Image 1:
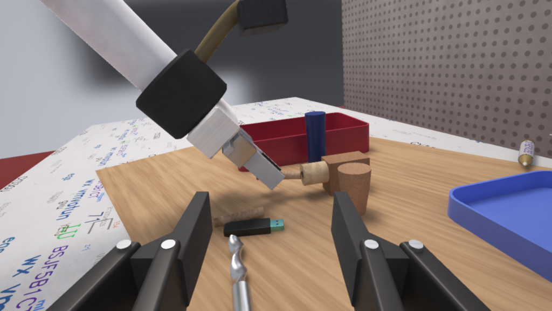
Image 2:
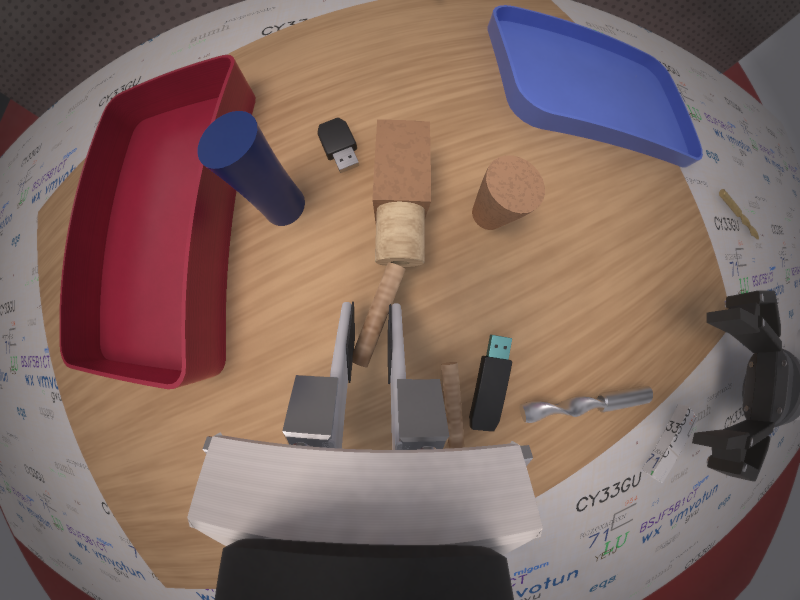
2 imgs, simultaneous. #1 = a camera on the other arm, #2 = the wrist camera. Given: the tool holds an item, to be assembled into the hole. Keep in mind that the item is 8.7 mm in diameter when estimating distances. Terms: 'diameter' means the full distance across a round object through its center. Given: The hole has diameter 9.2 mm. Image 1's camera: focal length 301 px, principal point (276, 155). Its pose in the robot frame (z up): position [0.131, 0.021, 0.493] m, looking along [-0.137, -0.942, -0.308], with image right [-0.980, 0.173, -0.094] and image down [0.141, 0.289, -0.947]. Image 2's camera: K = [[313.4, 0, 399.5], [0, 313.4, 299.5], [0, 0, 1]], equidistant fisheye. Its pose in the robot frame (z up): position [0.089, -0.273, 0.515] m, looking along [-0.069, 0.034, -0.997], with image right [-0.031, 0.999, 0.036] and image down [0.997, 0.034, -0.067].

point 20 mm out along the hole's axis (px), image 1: (284, 178)
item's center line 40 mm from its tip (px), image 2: (364, 347)

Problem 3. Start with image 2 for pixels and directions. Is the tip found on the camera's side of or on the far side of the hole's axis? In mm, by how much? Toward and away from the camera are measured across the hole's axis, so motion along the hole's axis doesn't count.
0 mm
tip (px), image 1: (300, 175)
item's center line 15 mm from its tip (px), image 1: (286, 175)
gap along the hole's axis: 2 mm
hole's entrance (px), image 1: (302, 175)
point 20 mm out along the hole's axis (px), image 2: (398, 306)
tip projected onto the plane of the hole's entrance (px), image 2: (396, 262)
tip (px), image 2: (396, 266)
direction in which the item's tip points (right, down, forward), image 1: [0.98, -0.04, -0.18]
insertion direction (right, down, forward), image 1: [0.98, -0.14, 0.15]
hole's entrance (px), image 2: (399, 262)
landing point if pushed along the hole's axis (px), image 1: (302, 174)

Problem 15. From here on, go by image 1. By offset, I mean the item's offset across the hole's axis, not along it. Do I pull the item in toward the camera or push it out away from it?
Pull it in toward the camera, 1 mm.

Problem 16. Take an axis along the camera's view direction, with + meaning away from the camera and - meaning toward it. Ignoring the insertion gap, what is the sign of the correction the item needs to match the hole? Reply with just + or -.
-
